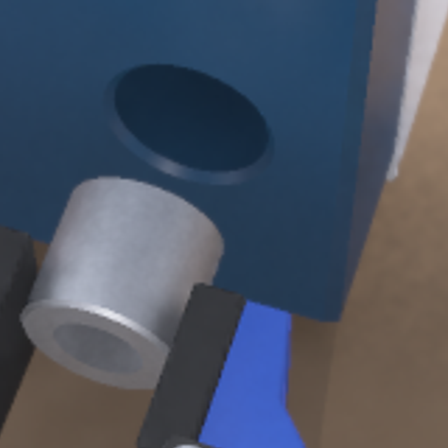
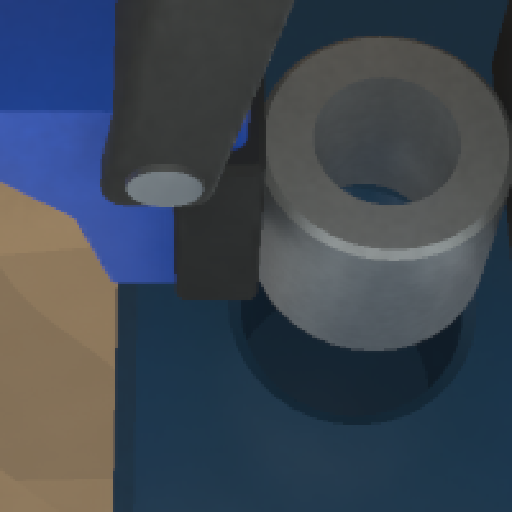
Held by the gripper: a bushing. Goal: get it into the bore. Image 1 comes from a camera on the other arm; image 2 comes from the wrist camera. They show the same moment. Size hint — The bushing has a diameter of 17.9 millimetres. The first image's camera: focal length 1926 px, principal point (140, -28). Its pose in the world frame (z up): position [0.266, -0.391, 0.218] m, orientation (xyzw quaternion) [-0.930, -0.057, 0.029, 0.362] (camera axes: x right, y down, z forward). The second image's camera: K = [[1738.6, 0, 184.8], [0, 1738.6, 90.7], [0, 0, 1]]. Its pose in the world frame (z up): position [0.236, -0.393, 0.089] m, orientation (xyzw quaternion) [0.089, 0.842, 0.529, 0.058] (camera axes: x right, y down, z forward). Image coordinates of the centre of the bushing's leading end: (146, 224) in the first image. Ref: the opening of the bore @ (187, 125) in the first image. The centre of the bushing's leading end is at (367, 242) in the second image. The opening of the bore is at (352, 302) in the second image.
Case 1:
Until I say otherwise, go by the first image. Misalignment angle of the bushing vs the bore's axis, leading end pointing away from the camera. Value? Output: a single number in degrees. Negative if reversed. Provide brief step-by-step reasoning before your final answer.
Leading end at (146, 224)
10 mm back along its center line: (116, 301)
If it were straight, that would be at (116, 297)
The difference has a component of 4.5 px further from the camera
At about 4.75 px/mm, that's 4.5 / 4.75 = 0.9 mm
Its rear end leans asin(0.9 / 10) = 5° that way, so its leading end points nearer to the camera
Final answer: -5
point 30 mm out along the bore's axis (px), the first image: (99, 338)
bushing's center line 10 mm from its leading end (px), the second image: (379, 180)
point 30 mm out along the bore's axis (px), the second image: (386, 161)
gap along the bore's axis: 14.7 mm
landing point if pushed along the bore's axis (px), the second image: (352, 303)
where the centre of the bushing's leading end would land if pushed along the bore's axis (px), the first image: (187, 125)
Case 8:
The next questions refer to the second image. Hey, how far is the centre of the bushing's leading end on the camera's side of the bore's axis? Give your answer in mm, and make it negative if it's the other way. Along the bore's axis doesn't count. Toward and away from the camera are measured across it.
0.1
